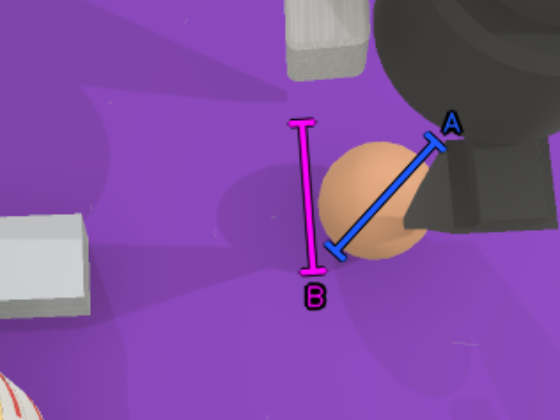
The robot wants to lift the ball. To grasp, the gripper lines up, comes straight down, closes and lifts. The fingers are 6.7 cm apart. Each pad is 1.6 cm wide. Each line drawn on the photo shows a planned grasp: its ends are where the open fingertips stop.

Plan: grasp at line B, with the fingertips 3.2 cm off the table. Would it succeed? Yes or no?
No
